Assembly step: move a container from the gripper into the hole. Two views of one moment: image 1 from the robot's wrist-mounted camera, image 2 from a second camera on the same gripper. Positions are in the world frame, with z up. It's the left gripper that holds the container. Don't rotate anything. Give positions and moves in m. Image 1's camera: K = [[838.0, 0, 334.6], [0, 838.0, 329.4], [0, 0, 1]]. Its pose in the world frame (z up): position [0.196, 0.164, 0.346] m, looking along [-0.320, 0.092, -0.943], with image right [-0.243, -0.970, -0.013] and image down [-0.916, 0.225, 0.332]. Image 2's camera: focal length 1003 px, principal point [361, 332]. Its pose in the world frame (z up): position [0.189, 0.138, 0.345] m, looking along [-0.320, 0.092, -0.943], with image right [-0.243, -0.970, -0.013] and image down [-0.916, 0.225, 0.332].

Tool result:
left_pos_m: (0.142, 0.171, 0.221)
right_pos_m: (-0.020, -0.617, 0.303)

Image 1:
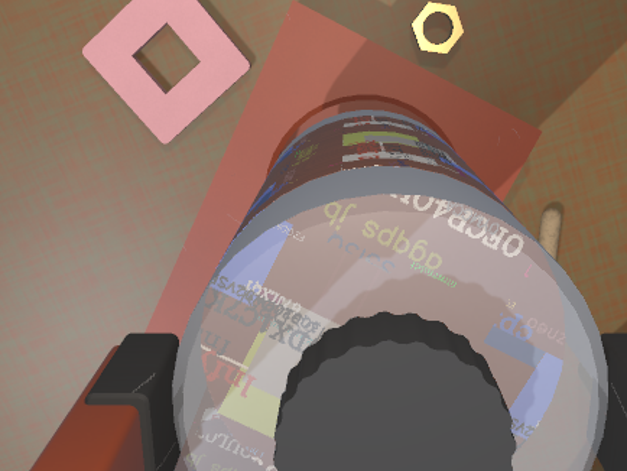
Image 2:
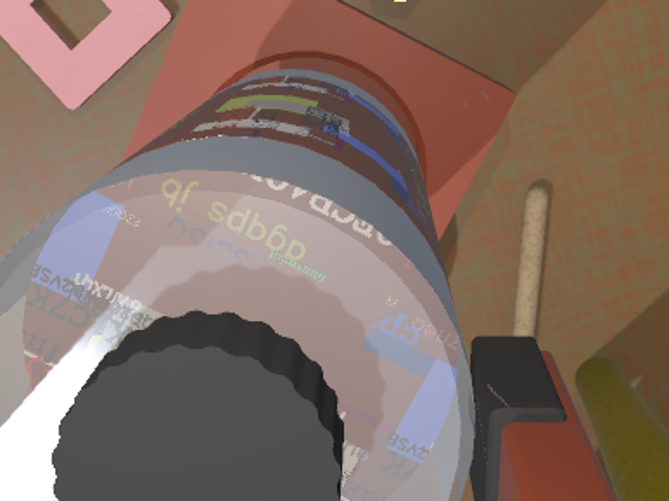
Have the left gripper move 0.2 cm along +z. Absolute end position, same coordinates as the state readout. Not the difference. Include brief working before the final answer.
Now at (0.142, 0.171, 0.221)
Move by (0.000, 0.000, 0.002)
x: 0.142 + 0.000 = 0.142
y: 0.171 + 0.000 = 0.171
z: 0.221 + 0.002 = 0.223
So: (0.142, 0.171, 0.223)
